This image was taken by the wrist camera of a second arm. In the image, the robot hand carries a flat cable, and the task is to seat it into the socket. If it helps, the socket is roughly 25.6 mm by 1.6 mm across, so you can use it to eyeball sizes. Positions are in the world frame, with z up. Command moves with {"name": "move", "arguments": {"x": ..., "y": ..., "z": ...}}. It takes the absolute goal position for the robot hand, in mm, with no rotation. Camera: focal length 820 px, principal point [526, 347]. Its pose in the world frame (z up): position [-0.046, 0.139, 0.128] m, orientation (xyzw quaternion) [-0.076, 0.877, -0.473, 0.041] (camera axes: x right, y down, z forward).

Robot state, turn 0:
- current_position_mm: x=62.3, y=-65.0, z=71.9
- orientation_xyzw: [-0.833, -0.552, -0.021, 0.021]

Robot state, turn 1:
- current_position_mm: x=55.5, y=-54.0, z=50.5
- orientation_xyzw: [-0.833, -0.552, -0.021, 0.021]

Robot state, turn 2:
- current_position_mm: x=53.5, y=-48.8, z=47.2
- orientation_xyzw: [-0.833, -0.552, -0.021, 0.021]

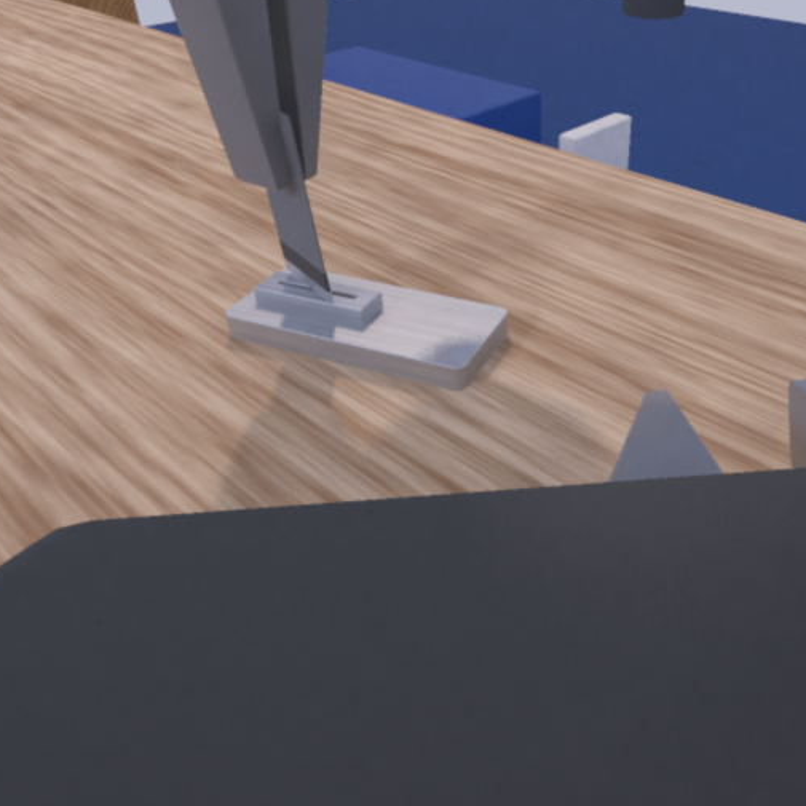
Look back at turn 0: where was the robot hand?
x=62.3, y=-65.0, z=71.9
